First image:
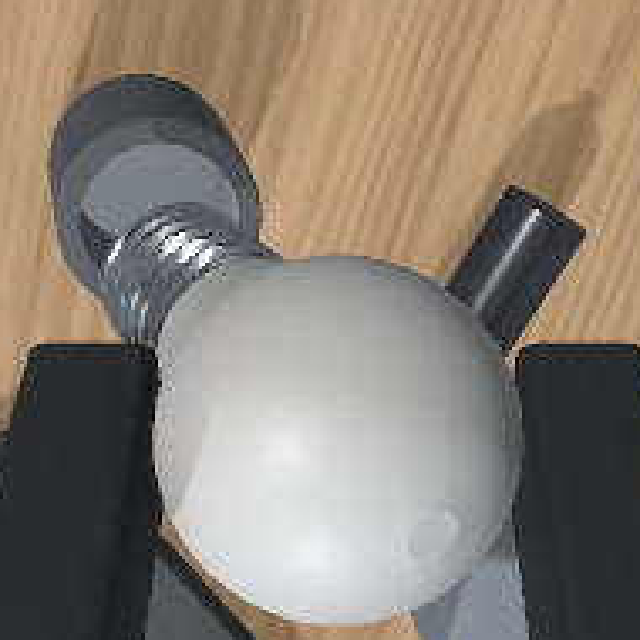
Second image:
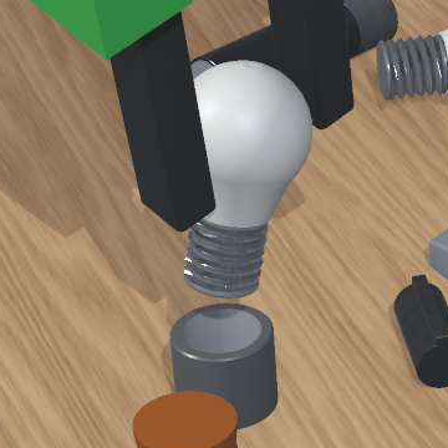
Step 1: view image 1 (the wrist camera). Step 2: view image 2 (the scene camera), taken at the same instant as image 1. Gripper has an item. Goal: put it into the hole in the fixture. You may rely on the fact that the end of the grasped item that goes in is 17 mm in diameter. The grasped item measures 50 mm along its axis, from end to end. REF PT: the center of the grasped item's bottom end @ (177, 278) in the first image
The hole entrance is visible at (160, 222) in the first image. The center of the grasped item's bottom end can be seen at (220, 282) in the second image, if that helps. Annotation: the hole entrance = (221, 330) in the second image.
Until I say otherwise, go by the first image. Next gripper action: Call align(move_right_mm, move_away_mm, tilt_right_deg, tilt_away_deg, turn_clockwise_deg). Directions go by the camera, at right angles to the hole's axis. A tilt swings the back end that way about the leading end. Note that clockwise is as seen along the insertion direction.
align(0.2, -1.2, -13, -4, 0)

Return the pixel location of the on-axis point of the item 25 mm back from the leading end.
(281, 383)

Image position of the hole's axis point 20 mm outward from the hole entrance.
(184, 294)

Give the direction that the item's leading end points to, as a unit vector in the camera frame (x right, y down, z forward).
[-0.46, -0.48, 0.74]

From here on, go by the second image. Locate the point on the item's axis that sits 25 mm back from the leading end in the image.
(236, 176)

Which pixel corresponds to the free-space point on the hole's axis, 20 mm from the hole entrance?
(215, 253)

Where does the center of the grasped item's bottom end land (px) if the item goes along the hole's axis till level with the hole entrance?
(225, 332)

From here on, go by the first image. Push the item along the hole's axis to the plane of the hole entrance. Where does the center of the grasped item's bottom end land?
(162, 232)

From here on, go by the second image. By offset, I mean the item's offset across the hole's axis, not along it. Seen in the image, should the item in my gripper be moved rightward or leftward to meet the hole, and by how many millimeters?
Leftward, 0.7 mm

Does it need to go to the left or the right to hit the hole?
left
